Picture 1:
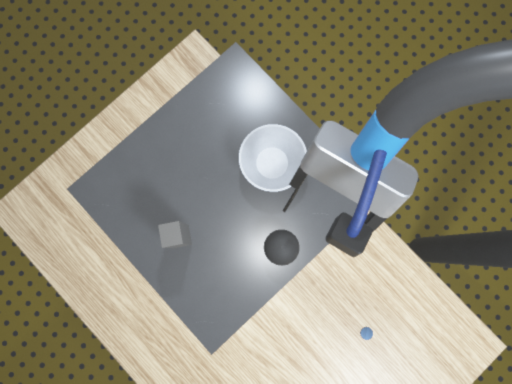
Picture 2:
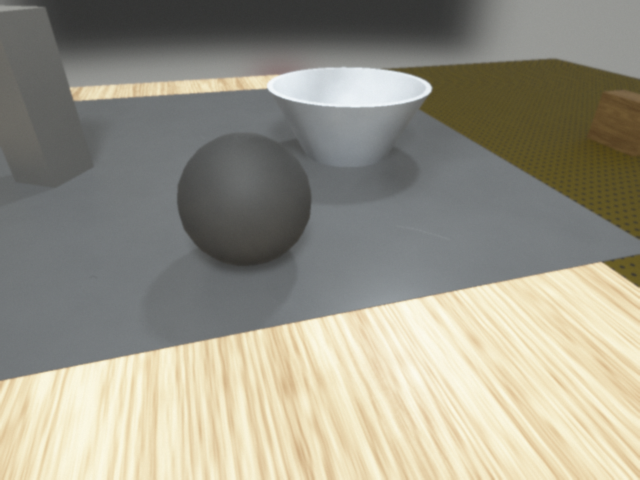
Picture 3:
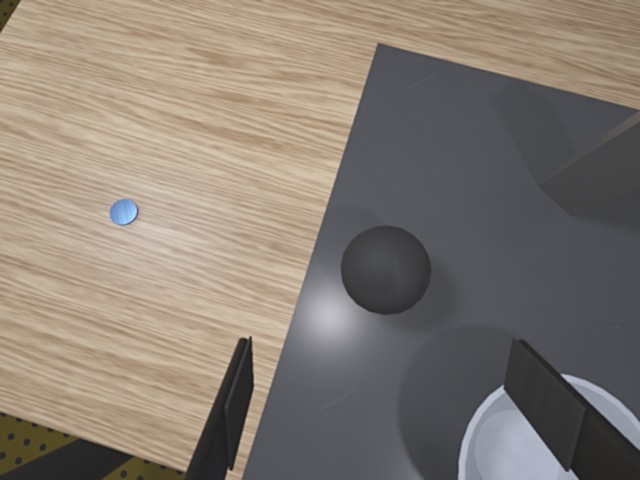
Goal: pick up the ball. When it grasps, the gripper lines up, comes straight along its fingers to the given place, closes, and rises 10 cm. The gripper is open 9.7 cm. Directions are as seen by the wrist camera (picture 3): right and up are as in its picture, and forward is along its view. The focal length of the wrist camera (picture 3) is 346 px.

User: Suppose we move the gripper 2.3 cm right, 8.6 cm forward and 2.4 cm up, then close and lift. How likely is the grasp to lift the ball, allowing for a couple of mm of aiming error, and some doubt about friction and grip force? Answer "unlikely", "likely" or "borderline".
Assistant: unlikely

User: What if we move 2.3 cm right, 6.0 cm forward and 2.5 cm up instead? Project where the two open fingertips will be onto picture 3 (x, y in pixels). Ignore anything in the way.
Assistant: (316, 277) and (490, 279)

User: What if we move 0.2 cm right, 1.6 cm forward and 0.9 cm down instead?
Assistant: (264, 370) and (491, 372)

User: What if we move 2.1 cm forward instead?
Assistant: (262, 345) and (481, 346)

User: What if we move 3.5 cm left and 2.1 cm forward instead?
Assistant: (183, 345) and (403, 347)
